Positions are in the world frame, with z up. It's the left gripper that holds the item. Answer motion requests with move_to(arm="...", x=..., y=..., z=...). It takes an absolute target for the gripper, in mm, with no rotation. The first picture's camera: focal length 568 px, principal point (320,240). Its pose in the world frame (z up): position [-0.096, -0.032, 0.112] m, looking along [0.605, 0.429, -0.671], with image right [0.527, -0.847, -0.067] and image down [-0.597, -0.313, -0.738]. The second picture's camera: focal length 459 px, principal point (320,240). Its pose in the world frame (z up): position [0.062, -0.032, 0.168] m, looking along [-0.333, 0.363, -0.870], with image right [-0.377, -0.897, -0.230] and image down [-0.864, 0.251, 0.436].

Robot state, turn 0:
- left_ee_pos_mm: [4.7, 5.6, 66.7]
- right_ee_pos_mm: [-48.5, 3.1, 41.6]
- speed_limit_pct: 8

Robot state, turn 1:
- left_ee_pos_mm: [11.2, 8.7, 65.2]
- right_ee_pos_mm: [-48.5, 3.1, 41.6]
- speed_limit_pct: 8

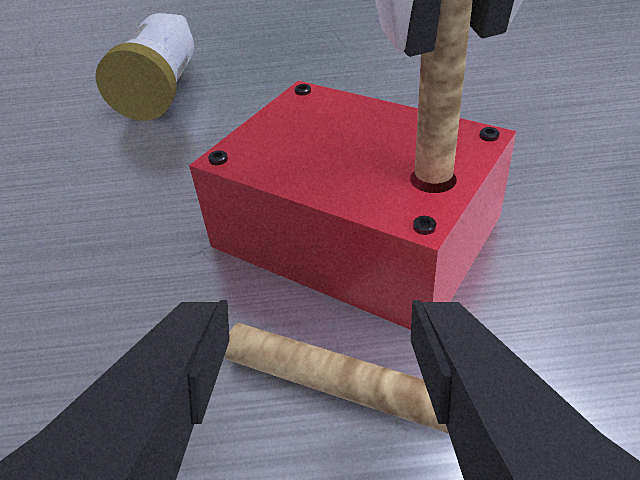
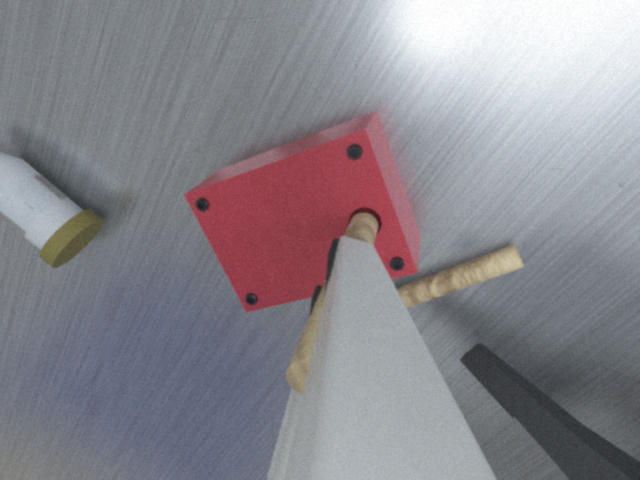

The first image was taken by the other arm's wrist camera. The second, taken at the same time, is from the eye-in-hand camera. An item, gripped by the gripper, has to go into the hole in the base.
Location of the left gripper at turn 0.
[4.7, 5.6, 66.7]
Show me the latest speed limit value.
8%
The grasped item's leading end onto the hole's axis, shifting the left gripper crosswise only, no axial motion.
move_to(arm="left", x=11.2, y=8.7, z=65.2)
